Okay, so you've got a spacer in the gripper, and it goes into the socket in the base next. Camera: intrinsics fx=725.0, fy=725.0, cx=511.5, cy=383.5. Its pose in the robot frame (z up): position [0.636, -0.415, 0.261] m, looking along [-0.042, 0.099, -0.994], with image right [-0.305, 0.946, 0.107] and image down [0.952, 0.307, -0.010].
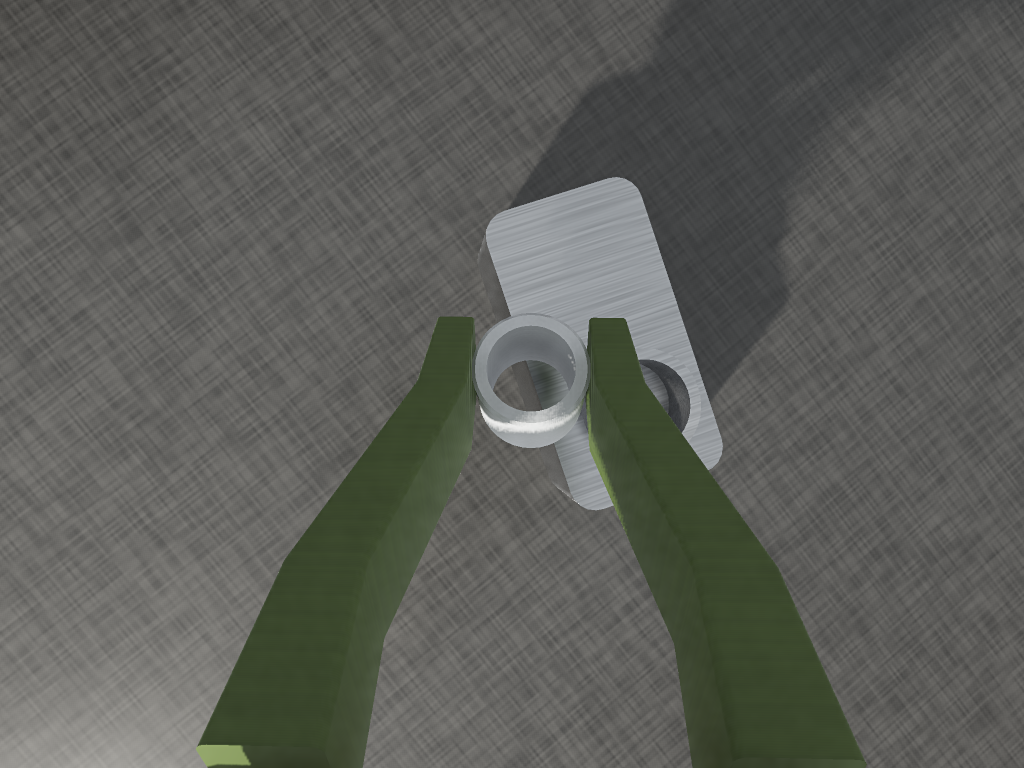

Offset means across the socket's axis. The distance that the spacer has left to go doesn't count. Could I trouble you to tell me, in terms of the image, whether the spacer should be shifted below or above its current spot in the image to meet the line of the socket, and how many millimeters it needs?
Below, 3 mm
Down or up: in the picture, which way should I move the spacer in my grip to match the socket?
down
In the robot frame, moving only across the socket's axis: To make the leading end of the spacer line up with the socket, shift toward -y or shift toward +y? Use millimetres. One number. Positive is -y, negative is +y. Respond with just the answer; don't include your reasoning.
-36
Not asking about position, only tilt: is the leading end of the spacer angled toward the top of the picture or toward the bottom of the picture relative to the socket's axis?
Down
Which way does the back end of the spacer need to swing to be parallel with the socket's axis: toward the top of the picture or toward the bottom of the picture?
Down
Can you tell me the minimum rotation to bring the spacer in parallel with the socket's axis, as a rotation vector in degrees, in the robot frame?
[-11, 12, 0]
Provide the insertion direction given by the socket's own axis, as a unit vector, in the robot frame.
[0.00, 0.00, -1.00]
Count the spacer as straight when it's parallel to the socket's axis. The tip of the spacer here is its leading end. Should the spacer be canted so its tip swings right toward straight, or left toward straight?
Left
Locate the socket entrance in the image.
(645, 405)
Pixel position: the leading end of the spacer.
(530, 397)
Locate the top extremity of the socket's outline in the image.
(645, 359)
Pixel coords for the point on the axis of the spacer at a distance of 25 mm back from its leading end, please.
(531, 370)
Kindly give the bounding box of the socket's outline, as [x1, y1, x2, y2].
[599, 359, 690, 452]
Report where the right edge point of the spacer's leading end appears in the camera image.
(582, 395)
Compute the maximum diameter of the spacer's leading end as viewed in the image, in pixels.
103 px
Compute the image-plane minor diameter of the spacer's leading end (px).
99 px
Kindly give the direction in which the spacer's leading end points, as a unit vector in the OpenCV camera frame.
[0.02, 0.26, 0.97]
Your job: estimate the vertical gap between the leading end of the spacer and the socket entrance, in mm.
20 mm
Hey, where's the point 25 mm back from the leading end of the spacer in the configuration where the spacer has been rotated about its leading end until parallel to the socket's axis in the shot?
(545, 397)
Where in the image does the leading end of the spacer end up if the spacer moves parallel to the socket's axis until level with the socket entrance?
(521, 396)
